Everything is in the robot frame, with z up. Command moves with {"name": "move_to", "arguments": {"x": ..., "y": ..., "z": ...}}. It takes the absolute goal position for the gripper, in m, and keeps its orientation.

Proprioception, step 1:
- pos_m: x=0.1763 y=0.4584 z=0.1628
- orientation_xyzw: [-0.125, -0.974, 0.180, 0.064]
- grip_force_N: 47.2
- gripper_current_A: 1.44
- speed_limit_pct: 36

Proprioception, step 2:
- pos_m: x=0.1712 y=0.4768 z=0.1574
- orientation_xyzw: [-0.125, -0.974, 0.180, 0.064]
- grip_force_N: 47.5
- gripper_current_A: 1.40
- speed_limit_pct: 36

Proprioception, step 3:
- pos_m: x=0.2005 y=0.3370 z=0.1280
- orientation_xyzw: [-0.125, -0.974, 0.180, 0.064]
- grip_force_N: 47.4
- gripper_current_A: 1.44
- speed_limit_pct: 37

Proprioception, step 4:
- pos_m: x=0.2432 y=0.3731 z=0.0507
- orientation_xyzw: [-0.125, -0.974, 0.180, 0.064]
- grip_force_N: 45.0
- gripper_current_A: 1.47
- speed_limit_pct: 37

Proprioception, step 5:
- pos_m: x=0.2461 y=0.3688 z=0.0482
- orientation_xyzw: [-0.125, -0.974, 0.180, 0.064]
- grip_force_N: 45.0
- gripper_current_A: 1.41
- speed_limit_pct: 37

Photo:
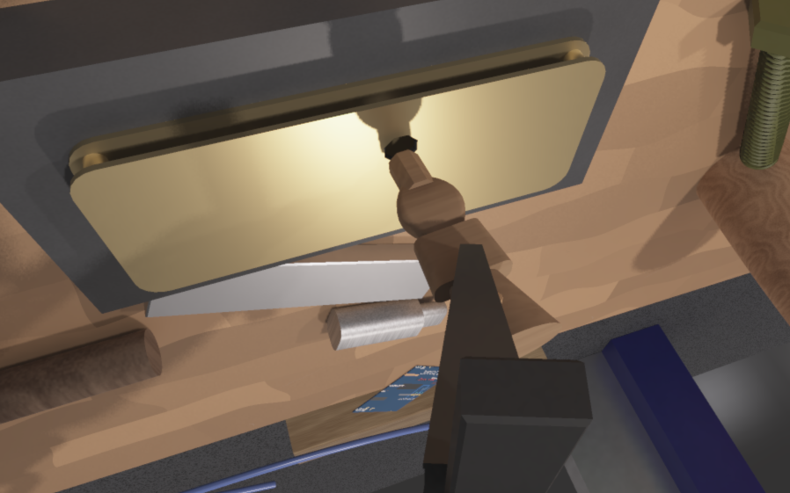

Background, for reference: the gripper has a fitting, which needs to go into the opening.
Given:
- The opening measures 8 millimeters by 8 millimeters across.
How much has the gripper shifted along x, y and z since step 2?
x=0.0749 y=-0.1080 z=-0.1092
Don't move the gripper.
{"name": "move_to", "arguments": {"x": 0.2461, "y": 0.3688, "z": 0.0482}}
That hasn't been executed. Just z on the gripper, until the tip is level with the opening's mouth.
{"name": "move_to", "arguments": {"x": 0.2461, "y": 0.3688, "z": 0.0449}}
